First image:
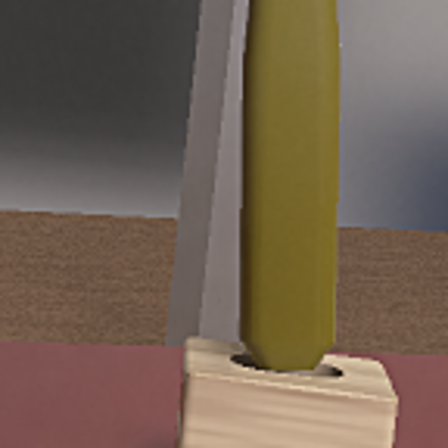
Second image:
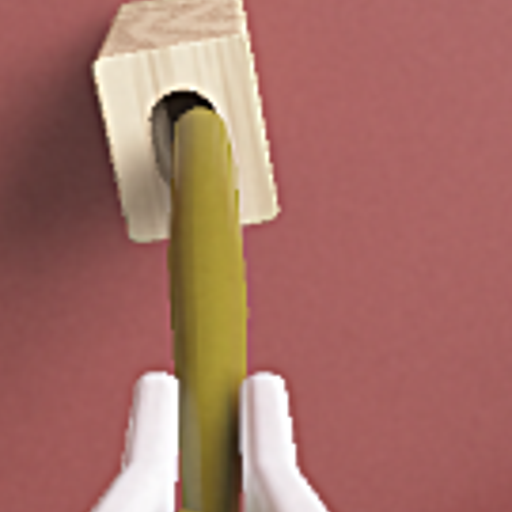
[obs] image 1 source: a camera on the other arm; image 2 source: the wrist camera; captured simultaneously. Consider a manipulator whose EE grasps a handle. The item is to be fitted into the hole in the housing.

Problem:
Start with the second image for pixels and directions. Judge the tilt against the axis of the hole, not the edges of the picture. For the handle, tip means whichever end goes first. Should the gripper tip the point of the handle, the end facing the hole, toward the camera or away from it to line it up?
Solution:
Away from it

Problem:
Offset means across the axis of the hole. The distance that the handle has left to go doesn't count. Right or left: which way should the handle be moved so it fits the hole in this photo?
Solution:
left

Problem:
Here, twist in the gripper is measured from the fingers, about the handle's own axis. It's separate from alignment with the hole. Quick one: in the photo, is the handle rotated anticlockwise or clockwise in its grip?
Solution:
It's rotated anticlockwise in its grip.

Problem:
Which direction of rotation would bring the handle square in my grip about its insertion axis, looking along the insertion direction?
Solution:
Clockwise

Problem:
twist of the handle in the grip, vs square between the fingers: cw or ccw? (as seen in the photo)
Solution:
ccw
